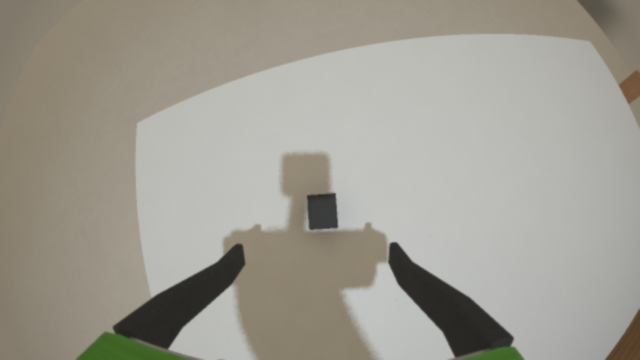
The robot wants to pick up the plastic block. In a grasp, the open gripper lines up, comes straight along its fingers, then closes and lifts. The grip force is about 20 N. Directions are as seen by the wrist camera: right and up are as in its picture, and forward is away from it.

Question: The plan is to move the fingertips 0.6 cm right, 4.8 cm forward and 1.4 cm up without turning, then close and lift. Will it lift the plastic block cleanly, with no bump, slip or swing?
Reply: No
